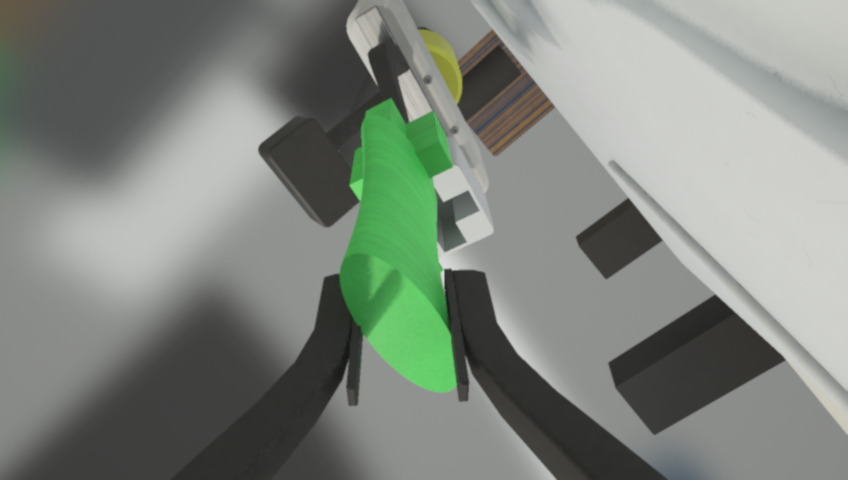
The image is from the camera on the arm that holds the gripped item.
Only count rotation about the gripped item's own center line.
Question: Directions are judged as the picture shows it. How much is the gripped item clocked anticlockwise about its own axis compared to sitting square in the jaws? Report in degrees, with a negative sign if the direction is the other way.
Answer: 27
